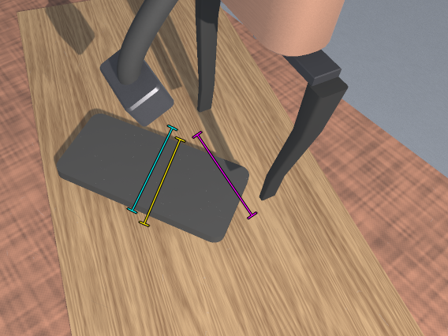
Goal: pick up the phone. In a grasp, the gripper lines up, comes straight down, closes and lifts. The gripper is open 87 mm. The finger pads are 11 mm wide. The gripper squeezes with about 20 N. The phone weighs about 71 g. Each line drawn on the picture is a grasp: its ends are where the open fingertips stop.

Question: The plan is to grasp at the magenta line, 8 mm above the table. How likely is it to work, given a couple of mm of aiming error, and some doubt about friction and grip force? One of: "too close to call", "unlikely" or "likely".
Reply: unlikely
